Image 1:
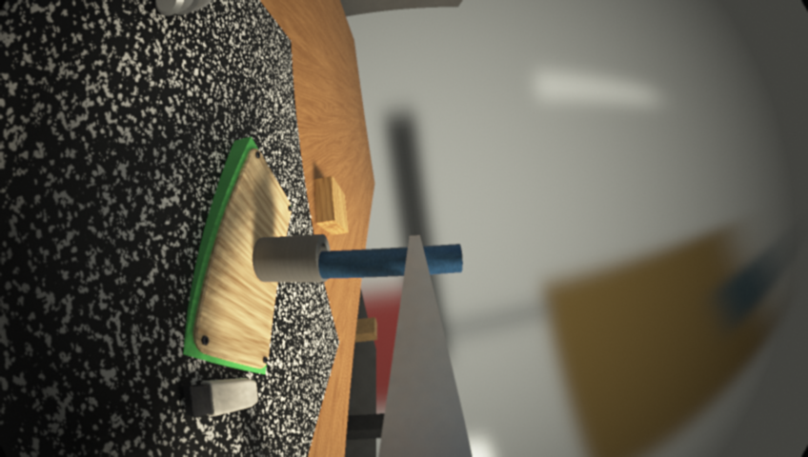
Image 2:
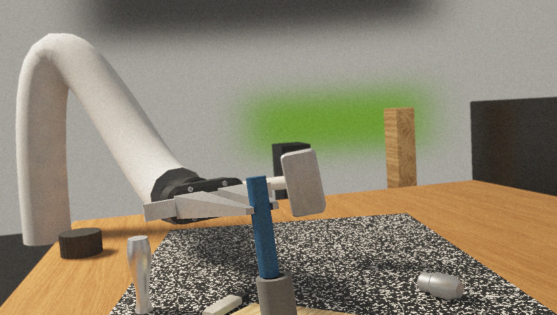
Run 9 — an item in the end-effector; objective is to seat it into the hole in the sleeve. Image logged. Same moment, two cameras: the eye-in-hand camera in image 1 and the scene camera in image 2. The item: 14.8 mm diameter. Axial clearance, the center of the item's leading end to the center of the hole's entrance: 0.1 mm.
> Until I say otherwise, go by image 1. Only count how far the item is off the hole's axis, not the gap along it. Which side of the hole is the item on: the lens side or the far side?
the lens side
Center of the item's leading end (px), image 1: (322, 264)
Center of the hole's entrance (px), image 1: (324, 257)
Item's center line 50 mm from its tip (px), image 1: (417, 260)
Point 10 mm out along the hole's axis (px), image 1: (341, 257)
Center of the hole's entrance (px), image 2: (273, 276)
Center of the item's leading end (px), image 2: (269, 275)
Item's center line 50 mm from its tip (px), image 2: (260, 207)
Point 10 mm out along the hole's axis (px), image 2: (271, 262)
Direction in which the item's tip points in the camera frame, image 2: [0.14, 0.99, 0.02]
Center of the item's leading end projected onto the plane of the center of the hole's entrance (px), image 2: (269, 275)
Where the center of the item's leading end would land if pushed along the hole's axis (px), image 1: (322, 264)
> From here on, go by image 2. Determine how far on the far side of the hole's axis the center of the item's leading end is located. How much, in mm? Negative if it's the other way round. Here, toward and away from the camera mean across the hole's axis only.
3.9
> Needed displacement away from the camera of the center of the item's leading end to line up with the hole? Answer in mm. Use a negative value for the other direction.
-3.9
